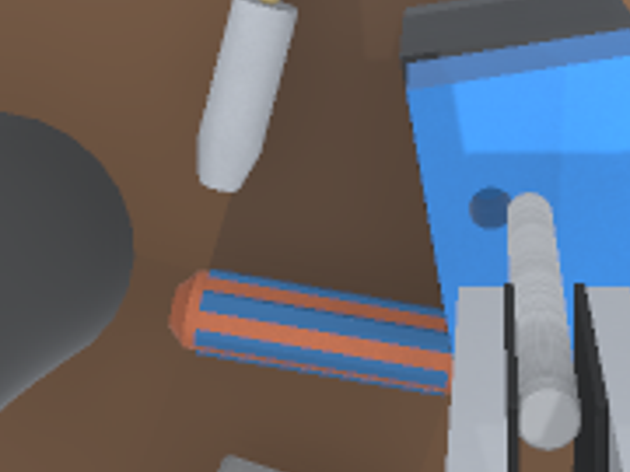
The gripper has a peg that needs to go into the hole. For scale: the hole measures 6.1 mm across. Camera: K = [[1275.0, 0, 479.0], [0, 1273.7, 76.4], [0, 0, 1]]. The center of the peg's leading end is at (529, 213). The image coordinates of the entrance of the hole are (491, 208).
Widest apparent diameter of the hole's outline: 45 px
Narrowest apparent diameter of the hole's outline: 42 px
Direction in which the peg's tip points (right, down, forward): [0.01, -0.23, 0.97]
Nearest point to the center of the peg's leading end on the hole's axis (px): (494, 234)
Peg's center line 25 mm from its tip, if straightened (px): (546, 295)
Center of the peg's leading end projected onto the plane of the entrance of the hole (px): (524, 188)
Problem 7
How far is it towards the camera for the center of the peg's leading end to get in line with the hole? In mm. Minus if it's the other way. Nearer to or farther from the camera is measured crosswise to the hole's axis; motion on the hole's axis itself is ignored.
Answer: -2
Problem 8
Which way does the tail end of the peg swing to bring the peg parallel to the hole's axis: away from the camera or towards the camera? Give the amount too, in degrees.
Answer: 2° away
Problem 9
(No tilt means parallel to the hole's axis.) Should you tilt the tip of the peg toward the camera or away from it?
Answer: toward
